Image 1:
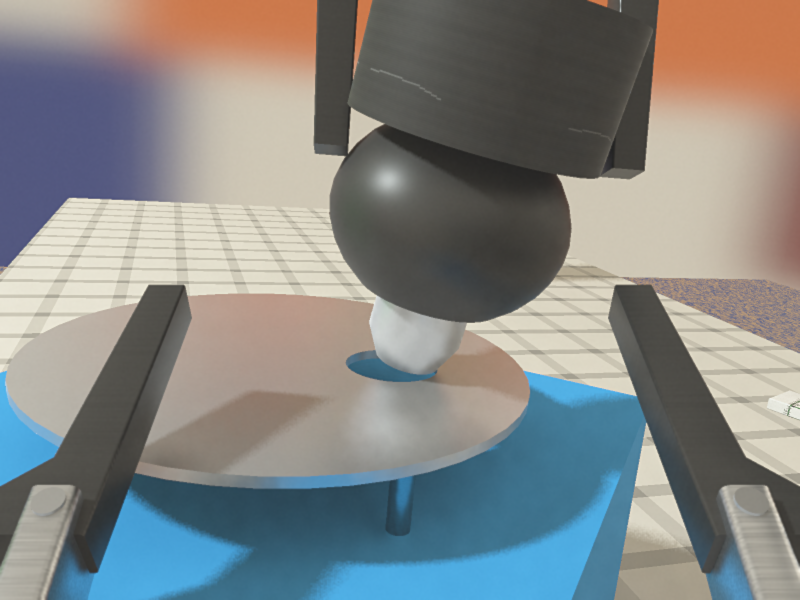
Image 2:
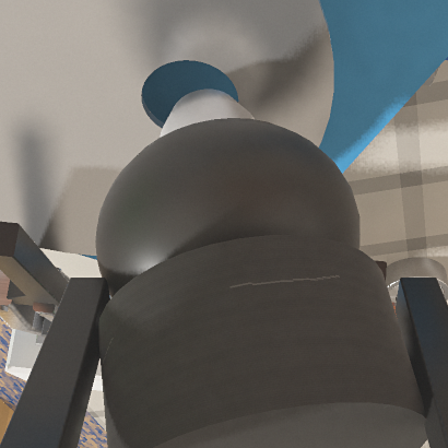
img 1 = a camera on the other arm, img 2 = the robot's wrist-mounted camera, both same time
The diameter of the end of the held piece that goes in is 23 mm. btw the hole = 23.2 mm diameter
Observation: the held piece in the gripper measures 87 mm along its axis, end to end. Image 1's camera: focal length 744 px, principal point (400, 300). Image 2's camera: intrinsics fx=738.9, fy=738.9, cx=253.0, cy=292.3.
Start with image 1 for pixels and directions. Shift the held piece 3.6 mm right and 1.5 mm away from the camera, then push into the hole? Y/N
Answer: No. That move goes the wrong way. Swing the held piece's rear end 10.6 deg left and 4.7 deg away from the camera, pivoting on its leading end. Shift the held piece 3.6 mm left and 1.5 mm away from the camera. Then push it straight in.

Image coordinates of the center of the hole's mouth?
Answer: (391, 365)

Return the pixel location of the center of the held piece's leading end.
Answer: (406, 358)

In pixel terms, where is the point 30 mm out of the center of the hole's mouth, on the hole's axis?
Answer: (401, 247)

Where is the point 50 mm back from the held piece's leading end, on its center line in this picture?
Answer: (465, 164)

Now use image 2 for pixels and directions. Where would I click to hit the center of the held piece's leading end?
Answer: (204, 113)

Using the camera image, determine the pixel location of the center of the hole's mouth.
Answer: (190, 100)

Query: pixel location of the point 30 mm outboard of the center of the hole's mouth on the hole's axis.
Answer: (183, 193)

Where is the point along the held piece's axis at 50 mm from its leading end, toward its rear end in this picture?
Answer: (239, 292)

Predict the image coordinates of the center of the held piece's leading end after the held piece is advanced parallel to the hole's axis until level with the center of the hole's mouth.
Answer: (204, 106)

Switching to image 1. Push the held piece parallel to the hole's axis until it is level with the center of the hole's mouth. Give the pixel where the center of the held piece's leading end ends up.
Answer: (405, 368)
